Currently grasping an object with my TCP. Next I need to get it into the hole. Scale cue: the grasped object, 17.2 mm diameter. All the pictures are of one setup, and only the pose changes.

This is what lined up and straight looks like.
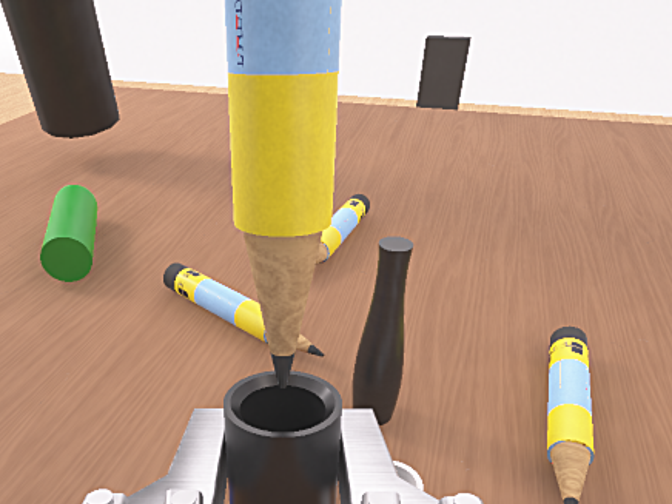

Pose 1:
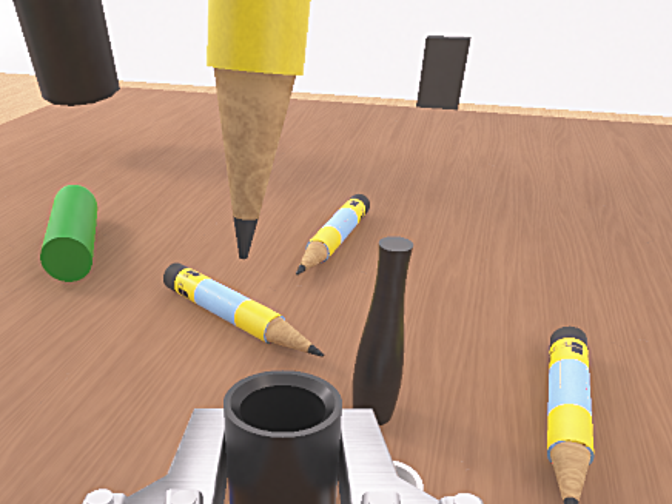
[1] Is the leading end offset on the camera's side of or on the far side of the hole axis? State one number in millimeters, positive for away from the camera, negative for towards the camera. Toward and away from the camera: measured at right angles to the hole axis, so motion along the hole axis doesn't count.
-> +13.6

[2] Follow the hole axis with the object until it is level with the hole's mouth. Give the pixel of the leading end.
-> [247, 368]
